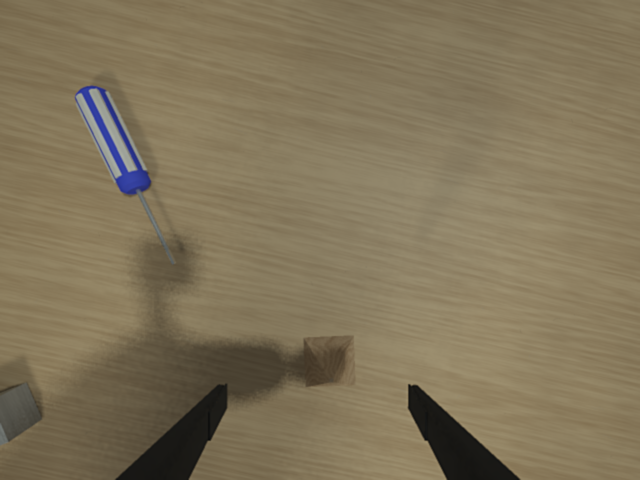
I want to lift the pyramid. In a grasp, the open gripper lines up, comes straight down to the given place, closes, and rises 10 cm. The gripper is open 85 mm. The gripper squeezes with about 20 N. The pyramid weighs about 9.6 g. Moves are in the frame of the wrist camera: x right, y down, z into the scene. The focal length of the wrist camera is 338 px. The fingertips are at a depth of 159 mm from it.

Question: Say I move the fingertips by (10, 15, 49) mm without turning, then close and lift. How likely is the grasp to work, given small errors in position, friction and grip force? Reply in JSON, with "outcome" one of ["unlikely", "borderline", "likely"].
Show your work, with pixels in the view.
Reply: Open fingertips: (265, 383) and (403, 383)
Their height above the table: 41 mm
Way in: clear.
Between the pads: nothing. They close 9 mm short of it.
Answer: {"outcome": "unlikely"}

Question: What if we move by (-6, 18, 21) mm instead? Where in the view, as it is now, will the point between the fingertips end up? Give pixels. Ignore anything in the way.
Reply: (306, 411)

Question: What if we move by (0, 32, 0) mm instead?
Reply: (317, 464)

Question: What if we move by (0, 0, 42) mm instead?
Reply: (318, 363)

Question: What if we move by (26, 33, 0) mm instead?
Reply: (373, 466)

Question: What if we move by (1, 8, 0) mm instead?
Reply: (319, 411)

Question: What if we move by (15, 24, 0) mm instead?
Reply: (348, 446)

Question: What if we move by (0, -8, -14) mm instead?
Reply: (317, 392)

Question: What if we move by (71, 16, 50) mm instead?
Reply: (432, 384)
